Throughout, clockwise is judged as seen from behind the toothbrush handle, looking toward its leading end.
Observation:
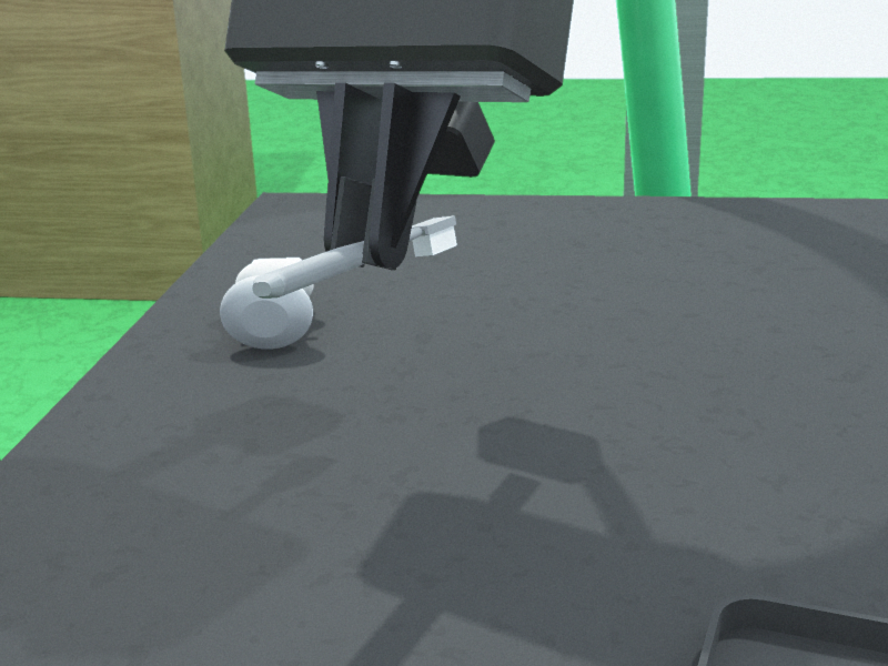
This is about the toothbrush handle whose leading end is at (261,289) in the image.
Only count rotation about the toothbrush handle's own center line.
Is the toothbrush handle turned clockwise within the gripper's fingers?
Yes
